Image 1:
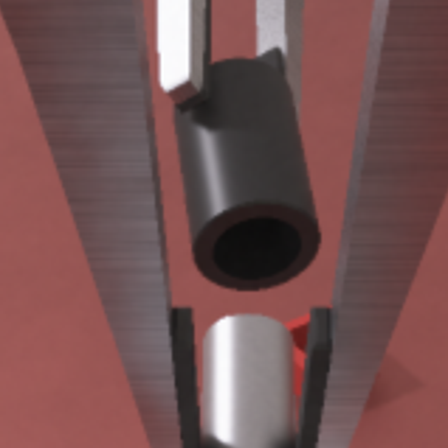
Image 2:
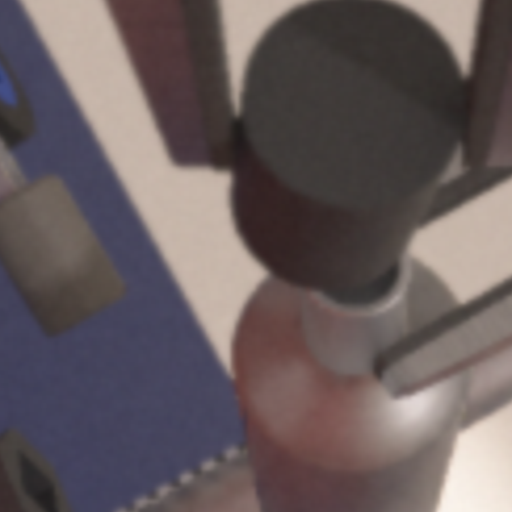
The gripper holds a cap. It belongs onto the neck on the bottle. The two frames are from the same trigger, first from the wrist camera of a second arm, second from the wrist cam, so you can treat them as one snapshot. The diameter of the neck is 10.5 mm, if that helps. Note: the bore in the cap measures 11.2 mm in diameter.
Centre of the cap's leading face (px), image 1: [257, 249]
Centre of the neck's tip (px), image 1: [248, 343]
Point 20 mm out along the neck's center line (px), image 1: [248, 214]
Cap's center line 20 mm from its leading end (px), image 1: [237, 131]
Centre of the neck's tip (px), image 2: [355, 263]
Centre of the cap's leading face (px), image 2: [324, 199]
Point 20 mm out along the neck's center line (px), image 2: [357, 179]
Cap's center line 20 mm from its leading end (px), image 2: [349, 118]
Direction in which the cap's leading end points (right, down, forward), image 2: [-0.09, 0.18, 0.98]
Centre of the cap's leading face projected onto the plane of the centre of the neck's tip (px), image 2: [326, 268]
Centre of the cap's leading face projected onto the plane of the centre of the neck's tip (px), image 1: [257, 356]

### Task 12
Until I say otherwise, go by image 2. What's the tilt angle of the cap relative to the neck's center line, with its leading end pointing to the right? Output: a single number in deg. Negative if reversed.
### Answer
-6

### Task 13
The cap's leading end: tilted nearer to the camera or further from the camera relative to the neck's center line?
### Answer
Further

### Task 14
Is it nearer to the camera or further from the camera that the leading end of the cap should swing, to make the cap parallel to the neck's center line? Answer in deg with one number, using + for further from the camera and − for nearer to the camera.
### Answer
-5
